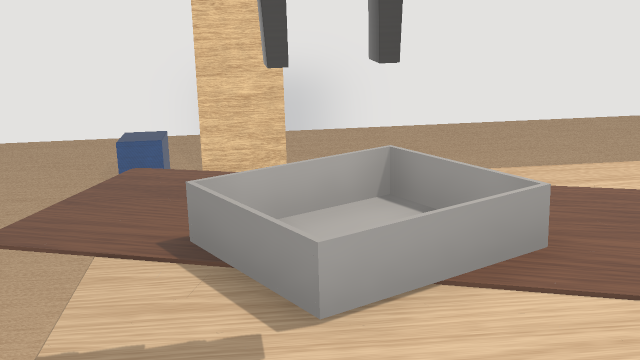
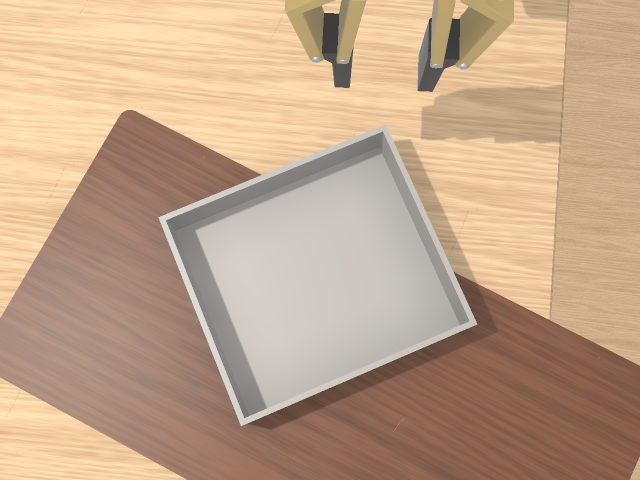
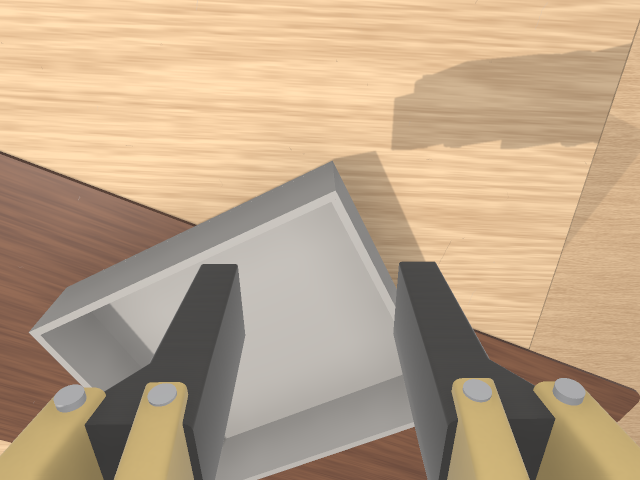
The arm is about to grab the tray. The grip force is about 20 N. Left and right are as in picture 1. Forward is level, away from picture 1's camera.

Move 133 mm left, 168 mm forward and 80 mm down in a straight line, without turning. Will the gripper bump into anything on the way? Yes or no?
No
